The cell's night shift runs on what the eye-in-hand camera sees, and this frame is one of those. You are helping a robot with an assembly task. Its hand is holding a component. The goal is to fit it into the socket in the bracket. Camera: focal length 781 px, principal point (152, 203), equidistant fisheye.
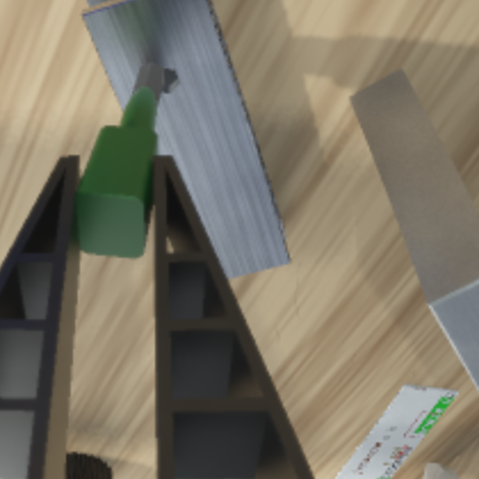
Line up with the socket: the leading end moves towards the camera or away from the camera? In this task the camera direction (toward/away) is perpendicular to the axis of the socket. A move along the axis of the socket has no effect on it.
away

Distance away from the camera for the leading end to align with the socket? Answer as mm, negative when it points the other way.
2.4

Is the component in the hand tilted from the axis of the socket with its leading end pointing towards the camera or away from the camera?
towards

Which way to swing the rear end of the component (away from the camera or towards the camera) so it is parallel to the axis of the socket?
towards

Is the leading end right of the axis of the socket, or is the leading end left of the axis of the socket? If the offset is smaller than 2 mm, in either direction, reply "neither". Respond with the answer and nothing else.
left

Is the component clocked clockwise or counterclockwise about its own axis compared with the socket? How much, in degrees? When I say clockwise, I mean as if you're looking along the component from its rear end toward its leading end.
clockwise, 19°

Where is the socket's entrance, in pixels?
(164, 80)

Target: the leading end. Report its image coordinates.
(152, 72)

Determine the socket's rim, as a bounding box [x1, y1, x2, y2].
[149, 67, 179, 93]

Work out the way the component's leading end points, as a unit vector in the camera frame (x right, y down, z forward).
[0.14, -0.64, 0.75]

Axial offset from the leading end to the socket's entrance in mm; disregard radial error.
0.6 mm

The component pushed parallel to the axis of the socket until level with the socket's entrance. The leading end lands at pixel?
(152, 71)

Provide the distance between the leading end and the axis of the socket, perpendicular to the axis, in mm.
3.7 mm
